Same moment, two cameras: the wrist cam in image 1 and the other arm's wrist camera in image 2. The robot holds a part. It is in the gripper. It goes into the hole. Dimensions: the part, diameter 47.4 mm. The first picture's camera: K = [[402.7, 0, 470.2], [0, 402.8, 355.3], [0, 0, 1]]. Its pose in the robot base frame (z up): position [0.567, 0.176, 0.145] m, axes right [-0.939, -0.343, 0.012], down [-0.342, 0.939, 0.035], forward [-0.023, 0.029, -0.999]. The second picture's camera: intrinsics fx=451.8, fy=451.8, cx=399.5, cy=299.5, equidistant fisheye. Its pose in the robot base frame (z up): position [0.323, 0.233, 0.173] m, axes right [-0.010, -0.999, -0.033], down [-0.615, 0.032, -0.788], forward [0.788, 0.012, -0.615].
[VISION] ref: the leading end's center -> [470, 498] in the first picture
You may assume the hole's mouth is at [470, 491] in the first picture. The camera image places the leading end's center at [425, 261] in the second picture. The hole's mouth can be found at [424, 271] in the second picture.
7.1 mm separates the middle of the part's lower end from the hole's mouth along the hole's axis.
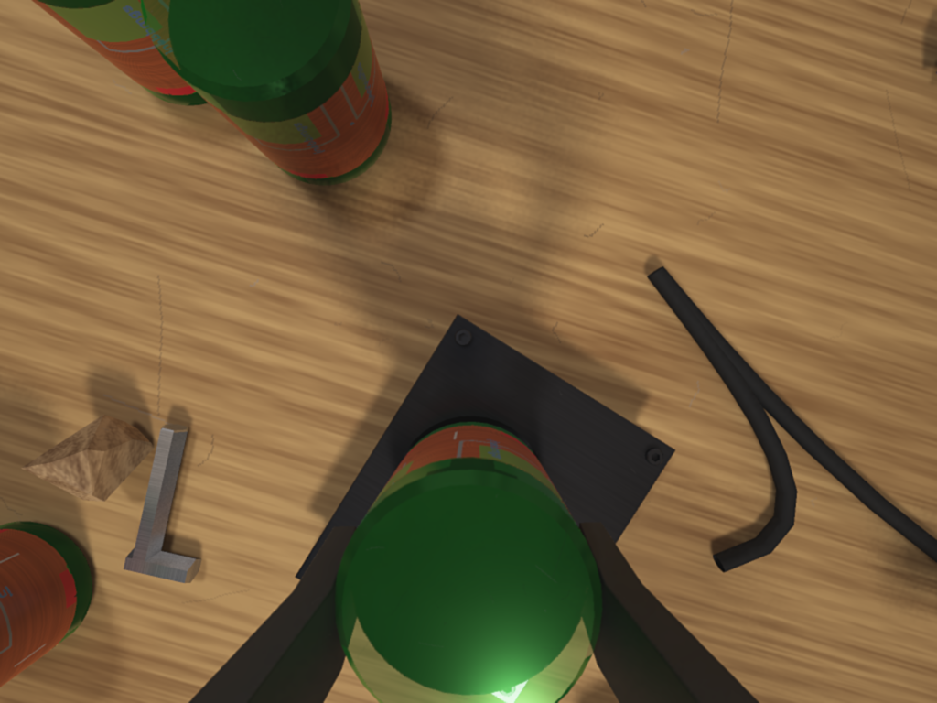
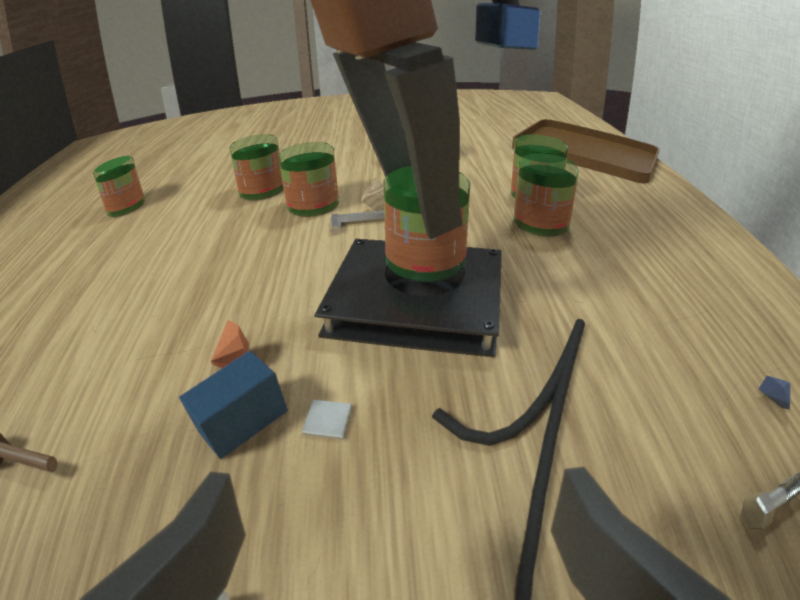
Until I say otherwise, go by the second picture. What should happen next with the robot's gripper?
It's lined up and straight, so slide it straight in.
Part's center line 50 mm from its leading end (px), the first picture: [467, 598]
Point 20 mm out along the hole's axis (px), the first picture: [470, 518]
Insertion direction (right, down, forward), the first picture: [-0.01, -0.04, 1.00]
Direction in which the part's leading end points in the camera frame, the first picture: [0.01, -0.01, 1.00]
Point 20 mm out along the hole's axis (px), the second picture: [424, 243]
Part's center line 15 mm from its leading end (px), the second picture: [426, 239]
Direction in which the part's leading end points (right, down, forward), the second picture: [0.01, 0.81, 0.59]
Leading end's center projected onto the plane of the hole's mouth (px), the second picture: [425, 271]
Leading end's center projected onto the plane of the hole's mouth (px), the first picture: [470, 490]
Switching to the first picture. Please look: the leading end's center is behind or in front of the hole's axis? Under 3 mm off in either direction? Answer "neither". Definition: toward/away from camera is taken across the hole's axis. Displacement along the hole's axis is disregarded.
neither
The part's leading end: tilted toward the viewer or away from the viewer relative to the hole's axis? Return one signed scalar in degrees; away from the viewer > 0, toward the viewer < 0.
2
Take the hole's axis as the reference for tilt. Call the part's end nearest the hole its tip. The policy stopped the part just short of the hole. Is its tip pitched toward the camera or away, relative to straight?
Its tip is pitched away from the camera.
